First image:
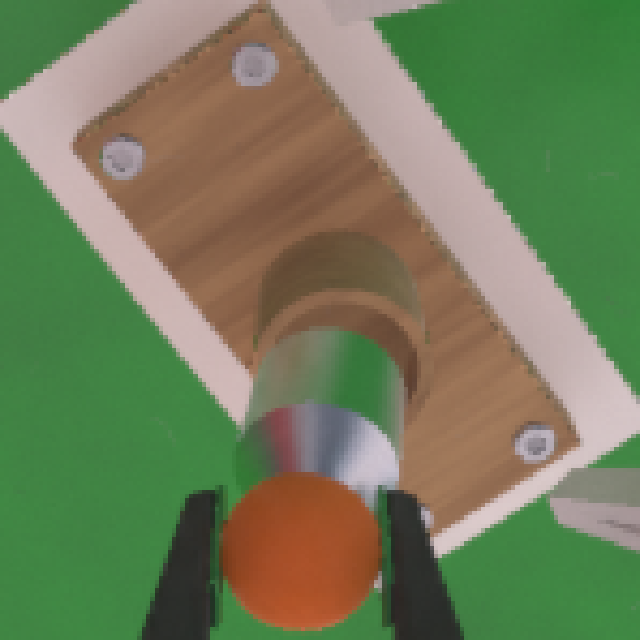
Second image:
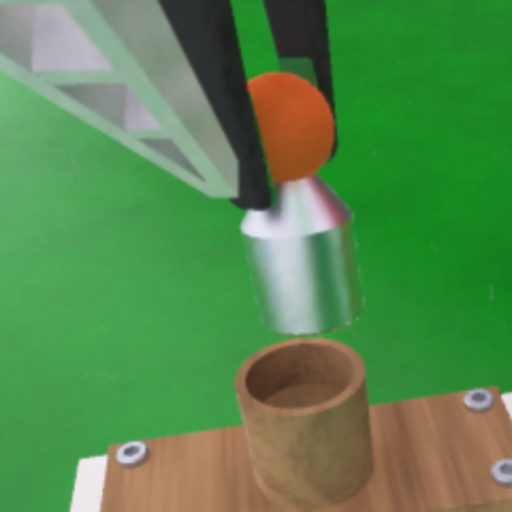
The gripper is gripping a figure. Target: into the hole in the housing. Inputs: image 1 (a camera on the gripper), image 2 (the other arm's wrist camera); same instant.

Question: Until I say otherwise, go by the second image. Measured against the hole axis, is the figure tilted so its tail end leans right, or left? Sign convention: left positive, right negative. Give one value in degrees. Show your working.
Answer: Leading end at [313, 313]
30 mm back along its center line: [282, 134]
If it were straight, that would be at [288, 143]
The difference has a component of 5.1 px left
At about 6.68 px/mm, that's 5.1 / 6.68 = 0.8 mm
Its tail end leans asin(0.8 / 30) = 2° that way, so its leading end points right
Answer: 2
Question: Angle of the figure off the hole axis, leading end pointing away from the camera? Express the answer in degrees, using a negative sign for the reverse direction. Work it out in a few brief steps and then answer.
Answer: Leading end at [313, 313]
30 mm back along its center line: [282, 134]
If it were straight, that would be at [288, 143]
The difference has a component of 11.7 px farther from the camera
At about 2.48 px/mm, that's 11.7 / 2.48 = 4.7 mm
Its tail end leans asin(4.7 / 30) = 9° that way, so its leading end points closer to the camera
Answer: -9
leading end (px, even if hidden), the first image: [330, 391]
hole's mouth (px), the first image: [342, 372]
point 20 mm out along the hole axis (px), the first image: [347, 444]
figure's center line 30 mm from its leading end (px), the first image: [302, 546]
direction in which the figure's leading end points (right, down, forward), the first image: [0.10, -0.31, 0.94]
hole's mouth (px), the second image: [300, 374]
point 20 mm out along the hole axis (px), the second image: [284, 277]
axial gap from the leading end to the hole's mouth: 12.5 mm
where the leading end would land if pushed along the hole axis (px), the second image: [321, 372]
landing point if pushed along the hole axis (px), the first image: [328, 349]
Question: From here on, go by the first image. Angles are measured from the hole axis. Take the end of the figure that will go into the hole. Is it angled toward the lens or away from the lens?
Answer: Toward the lens
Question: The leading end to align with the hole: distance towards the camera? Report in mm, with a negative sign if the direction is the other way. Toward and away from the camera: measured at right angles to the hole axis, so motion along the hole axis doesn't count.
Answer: -3.5
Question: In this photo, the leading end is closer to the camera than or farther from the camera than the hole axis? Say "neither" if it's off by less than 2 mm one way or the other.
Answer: closer
